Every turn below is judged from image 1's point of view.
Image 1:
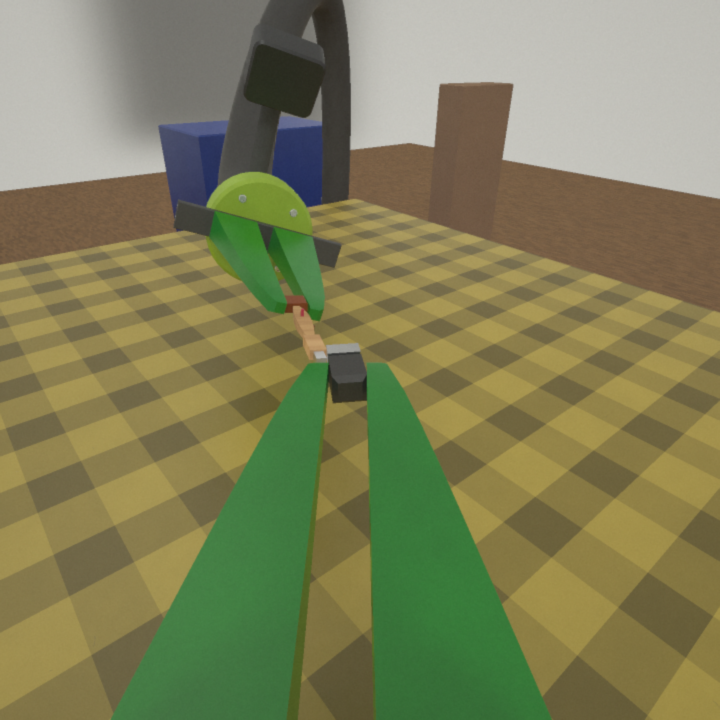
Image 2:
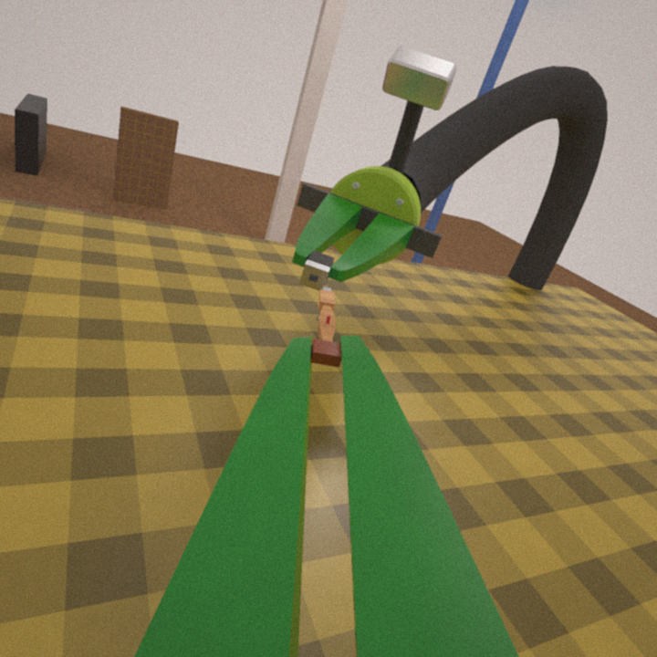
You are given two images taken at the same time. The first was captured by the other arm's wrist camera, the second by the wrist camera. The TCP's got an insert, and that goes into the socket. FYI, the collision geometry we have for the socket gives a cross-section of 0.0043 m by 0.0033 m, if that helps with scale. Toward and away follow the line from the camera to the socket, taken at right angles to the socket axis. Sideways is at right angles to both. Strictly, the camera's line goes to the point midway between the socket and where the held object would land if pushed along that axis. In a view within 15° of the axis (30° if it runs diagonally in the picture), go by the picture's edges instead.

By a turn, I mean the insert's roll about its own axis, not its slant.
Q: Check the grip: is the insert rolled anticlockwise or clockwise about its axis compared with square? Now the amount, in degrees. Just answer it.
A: anticlockwise, 14°
